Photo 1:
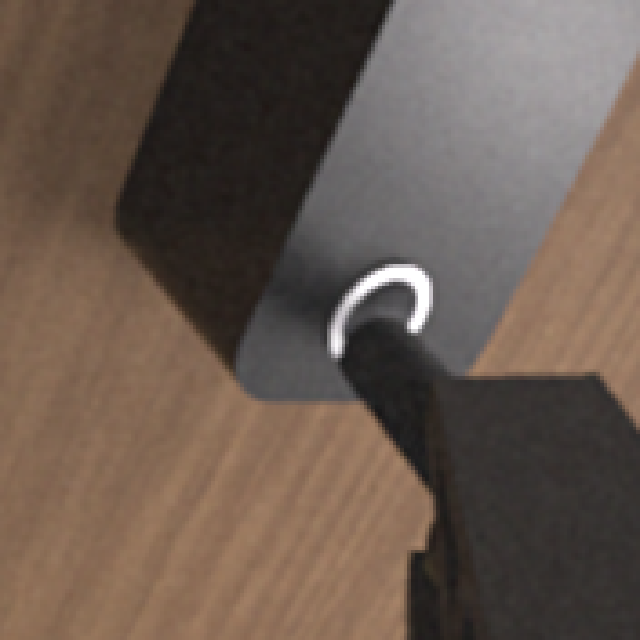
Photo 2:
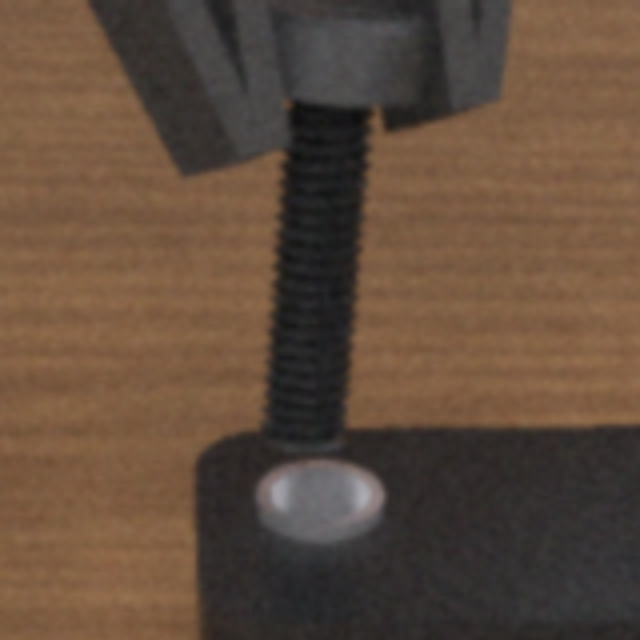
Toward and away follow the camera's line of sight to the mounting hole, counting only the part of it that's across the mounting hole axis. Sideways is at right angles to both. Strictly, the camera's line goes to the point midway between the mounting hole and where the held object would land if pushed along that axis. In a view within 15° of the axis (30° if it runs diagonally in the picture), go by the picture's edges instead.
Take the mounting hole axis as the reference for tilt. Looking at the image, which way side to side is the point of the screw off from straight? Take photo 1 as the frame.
Right

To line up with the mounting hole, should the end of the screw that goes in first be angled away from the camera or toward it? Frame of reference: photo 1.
toward

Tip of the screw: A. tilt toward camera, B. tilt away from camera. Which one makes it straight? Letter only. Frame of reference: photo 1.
A

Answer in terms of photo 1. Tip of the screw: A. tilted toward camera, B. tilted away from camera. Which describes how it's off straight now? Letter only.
B

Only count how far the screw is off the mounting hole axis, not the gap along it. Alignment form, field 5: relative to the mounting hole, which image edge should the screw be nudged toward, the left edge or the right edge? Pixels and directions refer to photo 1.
Right edge

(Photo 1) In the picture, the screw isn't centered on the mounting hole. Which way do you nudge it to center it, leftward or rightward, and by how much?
Rightward, 3 mm

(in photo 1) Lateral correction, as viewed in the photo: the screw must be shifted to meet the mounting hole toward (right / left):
Right
